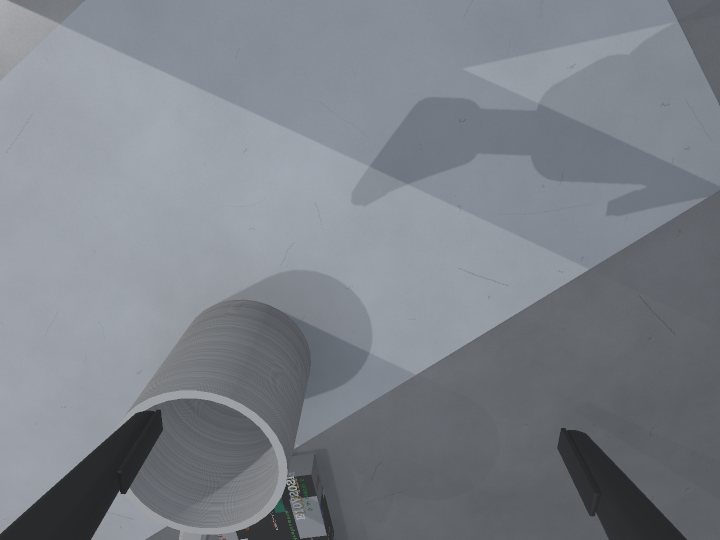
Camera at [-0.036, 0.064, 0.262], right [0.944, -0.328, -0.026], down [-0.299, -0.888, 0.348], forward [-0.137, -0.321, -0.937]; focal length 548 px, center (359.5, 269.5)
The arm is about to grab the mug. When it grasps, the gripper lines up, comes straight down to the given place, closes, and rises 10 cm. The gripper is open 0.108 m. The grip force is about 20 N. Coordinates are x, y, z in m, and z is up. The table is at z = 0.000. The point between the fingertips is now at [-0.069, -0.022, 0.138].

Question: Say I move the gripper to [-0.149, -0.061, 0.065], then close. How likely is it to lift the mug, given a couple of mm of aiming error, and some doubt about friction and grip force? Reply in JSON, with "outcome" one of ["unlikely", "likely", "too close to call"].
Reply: {"outcome": "likely"}

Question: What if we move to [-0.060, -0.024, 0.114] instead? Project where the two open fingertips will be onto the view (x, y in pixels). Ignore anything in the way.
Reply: [218, 370] and [564, 386]

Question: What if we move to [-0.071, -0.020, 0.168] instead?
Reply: [99, 497] and [590, 520]

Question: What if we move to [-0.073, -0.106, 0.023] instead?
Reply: [307, 416] and [515, 425]

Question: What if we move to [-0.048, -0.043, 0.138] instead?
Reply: [263, 457] and [651, 475]

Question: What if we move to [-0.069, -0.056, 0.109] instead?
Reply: [236, 448] and [553, 462]

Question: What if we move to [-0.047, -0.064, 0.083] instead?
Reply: [313, 404] and [593, 417]

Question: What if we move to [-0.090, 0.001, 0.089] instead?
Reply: [130, 296] and [441, 309]

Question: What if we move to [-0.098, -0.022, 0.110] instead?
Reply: [115, 390] and [444, 405]
